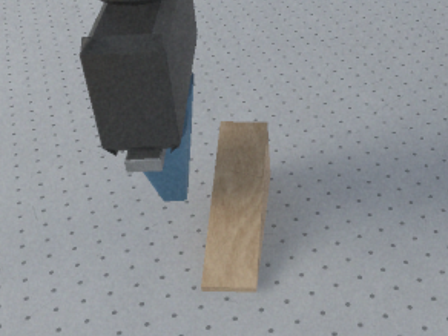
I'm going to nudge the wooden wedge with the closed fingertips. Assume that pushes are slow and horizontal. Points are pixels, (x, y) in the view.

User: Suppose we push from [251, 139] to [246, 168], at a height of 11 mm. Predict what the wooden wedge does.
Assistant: It slides along with almost no turn.
